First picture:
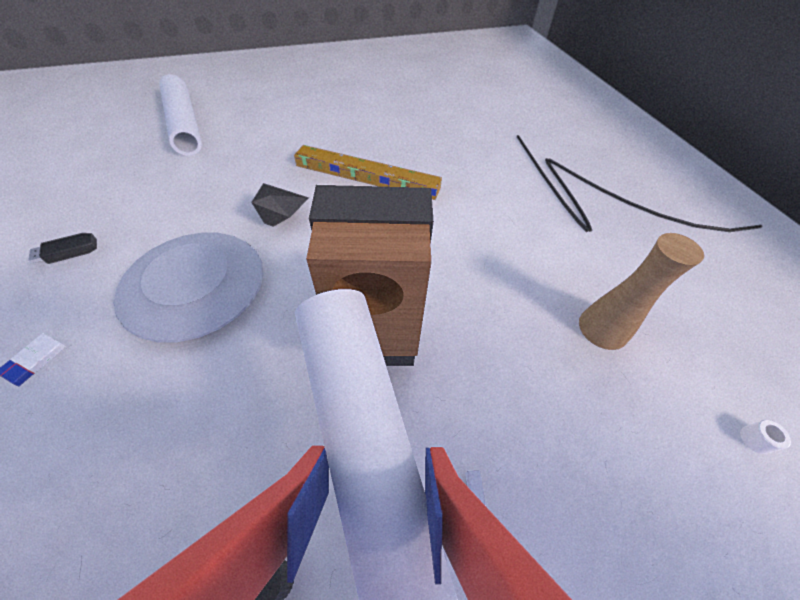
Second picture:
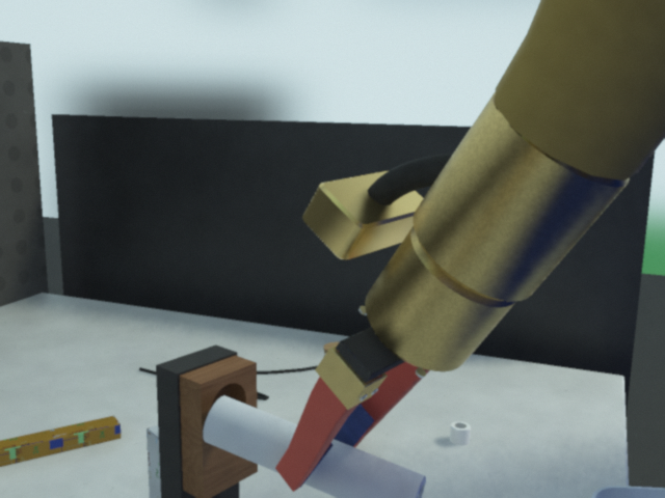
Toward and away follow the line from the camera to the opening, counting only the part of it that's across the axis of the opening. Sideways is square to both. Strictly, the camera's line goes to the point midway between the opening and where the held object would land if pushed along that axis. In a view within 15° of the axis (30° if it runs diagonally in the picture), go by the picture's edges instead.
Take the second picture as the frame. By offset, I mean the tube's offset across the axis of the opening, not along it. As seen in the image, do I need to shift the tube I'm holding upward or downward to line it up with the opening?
upward

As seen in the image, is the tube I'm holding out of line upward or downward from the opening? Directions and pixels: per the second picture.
downward

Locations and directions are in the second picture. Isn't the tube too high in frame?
No

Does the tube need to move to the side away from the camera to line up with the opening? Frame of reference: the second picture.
Yes

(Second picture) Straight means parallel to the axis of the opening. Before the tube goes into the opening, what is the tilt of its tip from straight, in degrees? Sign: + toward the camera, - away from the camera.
+21.6°

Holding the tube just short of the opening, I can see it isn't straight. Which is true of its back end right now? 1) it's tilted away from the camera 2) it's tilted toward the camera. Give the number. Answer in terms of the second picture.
1
